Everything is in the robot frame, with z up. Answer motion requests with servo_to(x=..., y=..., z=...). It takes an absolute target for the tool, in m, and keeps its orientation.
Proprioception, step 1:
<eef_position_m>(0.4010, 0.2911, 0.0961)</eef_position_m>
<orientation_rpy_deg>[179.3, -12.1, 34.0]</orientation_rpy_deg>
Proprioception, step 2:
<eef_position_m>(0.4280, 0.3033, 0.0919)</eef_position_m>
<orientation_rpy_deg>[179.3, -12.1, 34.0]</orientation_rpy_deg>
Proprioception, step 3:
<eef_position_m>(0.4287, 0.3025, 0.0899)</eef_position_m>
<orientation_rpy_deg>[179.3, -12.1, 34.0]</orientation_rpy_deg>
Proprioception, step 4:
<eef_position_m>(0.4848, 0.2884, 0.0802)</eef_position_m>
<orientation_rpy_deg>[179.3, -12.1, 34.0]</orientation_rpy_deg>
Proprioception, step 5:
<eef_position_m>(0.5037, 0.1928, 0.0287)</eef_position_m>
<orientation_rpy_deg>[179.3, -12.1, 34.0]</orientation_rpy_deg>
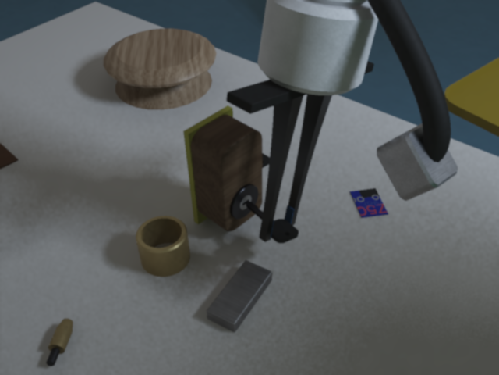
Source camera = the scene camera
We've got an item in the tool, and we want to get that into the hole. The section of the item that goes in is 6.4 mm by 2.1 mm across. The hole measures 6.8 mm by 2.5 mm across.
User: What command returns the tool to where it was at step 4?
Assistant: servo_to(x=0.4848, y=0.2884, z=0.0802)
